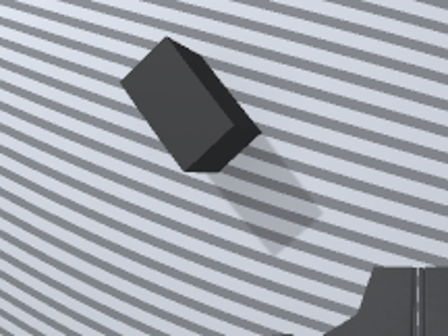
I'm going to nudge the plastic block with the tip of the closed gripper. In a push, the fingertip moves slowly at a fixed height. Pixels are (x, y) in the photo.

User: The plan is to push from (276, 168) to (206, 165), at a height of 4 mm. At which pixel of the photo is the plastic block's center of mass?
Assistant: (192, 108)

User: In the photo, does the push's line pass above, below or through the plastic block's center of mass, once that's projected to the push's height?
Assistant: Below it

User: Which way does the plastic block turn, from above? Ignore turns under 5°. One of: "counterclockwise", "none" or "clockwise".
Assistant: clockwise
